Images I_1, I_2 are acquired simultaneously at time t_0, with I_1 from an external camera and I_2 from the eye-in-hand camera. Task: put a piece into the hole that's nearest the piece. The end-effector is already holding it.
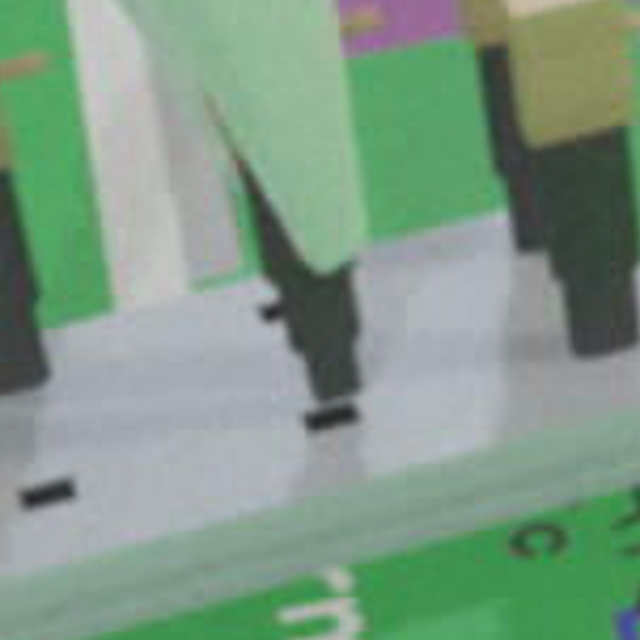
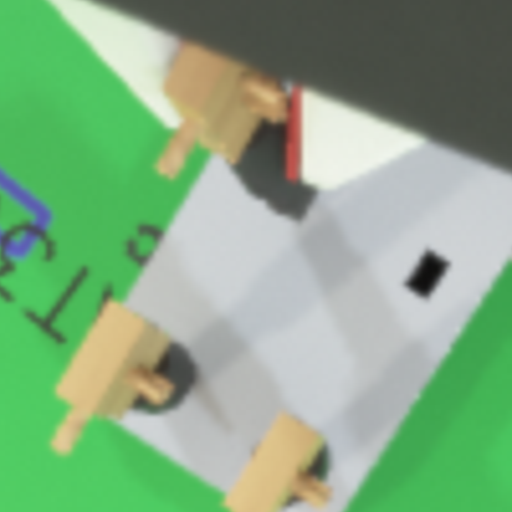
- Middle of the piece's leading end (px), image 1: (336, 390)
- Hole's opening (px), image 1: (331, 417)
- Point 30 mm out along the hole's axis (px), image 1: (281, 153)
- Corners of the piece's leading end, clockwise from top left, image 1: (308, 388), (355, 373), (364, 392), (317, 407)
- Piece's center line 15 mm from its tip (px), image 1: (312, 273)
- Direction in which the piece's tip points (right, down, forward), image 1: [0.12, 0.74, 0.66]
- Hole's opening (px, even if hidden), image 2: (294, 188)
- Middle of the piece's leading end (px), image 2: (300, 202)
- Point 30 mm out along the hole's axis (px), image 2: (267, 124)
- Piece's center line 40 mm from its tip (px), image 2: (226, 74)
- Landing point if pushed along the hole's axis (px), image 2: (301, 205)
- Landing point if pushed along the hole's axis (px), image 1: (338, 403)
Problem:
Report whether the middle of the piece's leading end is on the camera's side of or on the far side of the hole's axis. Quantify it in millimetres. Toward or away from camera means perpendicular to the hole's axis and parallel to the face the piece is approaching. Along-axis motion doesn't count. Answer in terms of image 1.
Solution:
Far side, 2 mm
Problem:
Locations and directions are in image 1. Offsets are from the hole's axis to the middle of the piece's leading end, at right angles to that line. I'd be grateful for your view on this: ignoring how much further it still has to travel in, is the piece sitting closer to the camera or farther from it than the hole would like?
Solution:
farther
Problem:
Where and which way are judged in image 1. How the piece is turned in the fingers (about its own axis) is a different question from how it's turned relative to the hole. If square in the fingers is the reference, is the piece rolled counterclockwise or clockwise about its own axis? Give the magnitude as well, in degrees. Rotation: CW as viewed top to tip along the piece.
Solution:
Unclear from this view: somewhere between 23° clockwise and 9° counterclockwise. I'd look again from closer, or from another side.
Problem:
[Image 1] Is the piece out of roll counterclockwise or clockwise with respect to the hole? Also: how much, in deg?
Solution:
Unclear from this view: probably between 17° clockwise and 14° counterclockwise. I'd look again from closer, or from another side.
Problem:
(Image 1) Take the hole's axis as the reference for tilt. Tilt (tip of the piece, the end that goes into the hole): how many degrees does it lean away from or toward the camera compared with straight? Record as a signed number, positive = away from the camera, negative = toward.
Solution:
7°
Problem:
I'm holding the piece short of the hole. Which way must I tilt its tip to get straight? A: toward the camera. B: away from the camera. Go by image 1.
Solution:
A
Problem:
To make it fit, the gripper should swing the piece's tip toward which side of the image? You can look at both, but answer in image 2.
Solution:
Left
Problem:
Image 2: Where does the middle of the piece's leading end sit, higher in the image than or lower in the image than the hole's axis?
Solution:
Lower
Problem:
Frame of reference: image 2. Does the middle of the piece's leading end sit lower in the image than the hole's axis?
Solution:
Yes
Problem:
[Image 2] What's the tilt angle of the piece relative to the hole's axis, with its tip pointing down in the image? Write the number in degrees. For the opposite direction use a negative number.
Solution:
5
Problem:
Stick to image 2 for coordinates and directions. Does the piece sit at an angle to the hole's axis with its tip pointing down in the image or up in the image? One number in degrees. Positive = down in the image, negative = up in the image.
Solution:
5
